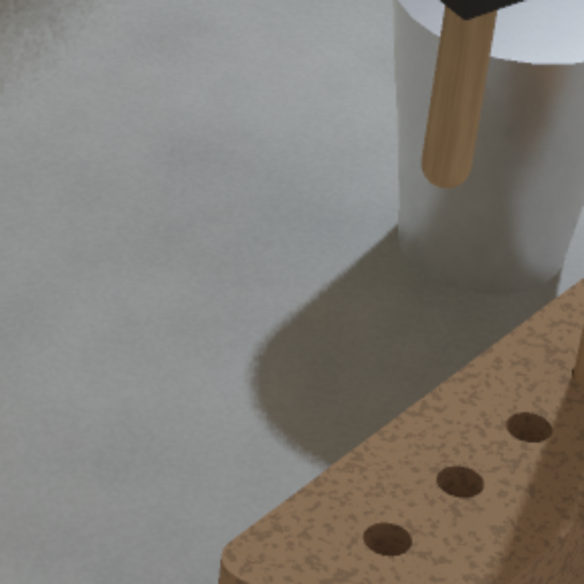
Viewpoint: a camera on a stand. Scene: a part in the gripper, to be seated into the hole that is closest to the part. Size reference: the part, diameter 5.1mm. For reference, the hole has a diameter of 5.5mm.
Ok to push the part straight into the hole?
Yes. It's lined up and straight, so slide it straight in.
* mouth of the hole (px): (387, 539)
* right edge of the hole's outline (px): (412, 543)
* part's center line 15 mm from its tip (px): (463, 57)
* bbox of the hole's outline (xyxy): [362, 522, 412, 556]
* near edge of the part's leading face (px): (442, 190)
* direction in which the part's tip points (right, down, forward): [-0.06, 0.80, 0.60]
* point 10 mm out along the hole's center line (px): (398, 471)
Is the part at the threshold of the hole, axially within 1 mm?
no
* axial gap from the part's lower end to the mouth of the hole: 49 mm
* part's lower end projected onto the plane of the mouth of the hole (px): (386, 539)
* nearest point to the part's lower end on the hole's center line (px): (444, 183)
